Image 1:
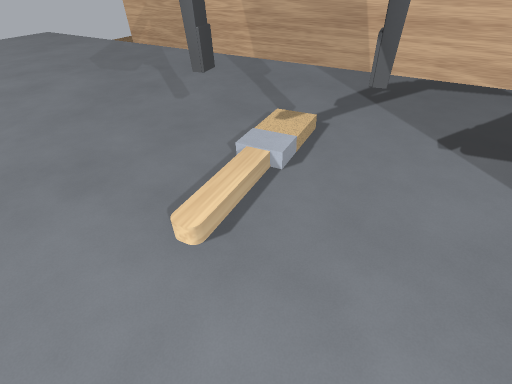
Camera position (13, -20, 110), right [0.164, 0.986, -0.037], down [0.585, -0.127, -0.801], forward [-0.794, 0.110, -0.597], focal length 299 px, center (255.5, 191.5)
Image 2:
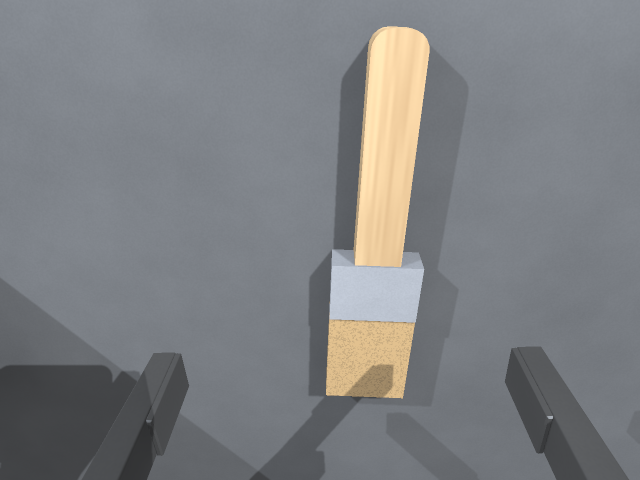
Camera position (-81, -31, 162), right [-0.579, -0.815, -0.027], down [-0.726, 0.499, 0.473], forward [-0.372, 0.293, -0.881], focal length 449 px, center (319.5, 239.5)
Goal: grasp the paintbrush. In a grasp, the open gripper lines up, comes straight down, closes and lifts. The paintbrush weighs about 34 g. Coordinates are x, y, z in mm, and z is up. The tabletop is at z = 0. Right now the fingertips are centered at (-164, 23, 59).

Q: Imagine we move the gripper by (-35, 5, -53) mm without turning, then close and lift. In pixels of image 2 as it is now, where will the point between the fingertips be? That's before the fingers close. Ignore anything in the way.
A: (376, 333)

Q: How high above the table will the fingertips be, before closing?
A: 6 mm

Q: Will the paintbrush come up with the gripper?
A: Yes

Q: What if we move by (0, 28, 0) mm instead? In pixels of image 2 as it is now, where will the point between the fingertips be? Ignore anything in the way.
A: (272, 402)

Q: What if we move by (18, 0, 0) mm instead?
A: (309, 328)
